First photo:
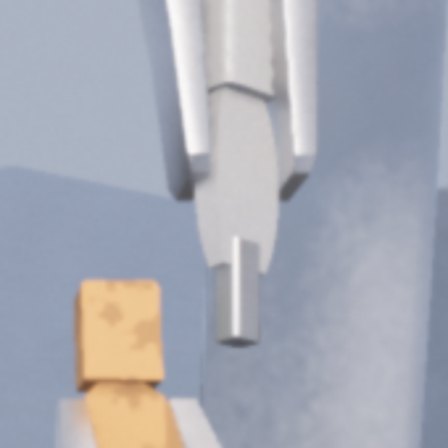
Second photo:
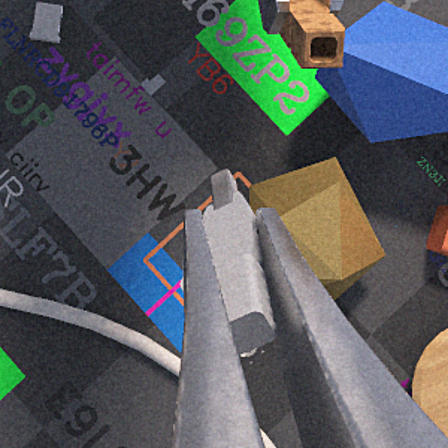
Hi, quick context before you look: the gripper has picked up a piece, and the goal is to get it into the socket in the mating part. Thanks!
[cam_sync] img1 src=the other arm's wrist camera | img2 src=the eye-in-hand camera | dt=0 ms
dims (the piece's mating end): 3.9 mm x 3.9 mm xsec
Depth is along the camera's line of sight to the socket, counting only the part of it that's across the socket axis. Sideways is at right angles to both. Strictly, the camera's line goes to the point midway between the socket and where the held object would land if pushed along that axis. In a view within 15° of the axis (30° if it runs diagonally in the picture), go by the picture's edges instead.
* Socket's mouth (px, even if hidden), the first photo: [114, 289]
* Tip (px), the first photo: [237, 342]
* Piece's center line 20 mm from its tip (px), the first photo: [236, 171]
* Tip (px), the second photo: [222, 180]
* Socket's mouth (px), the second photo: [323, 49]
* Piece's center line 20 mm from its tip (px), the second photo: [232, 242]
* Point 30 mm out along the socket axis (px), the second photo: [375, 120]
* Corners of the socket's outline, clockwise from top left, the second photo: [311, 37], [337, 37], [335, 61], [309, 61]
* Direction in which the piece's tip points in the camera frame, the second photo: [0.04, -0.40, 0.92]
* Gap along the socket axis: 0 mm
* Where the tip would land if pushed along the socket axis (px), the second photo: [222, 179]
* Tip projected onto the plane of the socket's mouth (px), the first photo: [237, 345]

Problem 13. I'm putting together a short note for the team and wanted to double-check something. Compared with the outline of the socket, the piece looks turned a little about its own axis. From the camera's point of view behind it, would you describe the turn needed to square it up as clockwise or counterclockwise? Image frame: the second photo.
Clockwise

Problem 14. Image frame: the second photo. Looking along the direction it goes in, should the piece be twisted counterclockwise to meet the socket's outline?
No.

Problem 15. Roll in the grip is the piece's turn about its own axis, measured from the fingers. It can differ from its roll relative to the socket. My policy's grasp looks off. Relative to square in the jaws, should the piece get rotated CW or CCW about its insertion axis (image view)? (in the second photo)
CW

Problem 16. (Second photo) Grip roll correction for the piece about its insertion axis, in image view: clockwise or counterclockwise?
clockwise

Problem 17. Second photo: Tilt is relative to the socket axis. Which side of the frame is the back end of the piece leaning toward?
Left

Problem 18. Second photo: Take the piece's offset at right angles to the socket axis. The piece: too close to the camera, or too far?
Too far

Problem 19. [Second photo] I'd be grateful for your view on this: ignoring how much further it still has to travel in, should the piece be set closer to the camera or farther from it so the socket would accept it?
closer

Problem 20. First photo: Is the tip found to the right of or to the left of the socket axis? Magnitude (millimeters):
12 mm right
